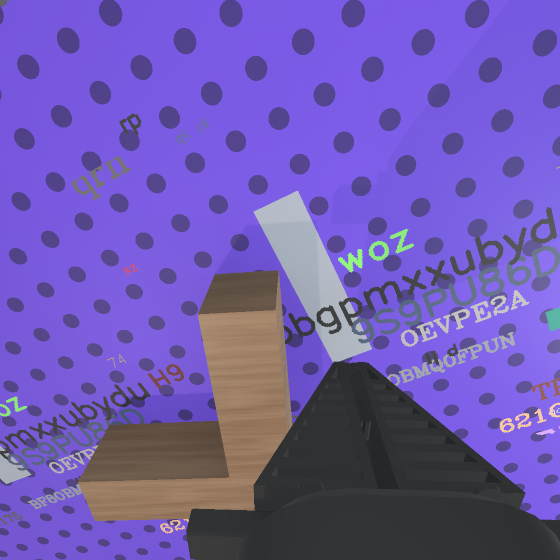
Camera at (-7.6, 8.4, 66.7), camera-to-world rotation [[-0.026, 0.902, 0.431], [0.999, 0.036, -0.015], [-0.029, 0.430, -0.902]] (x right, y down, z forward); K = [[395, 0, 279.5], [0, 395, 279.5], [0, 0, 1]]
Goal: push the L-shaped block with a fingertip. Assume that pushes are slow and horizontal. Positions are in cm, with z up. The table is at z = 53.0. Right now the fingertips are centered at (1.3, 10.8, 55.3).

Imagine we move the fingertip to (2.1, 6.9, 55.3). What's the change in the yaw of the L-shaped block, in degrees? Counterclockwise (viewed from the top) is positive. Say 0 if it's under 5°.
16
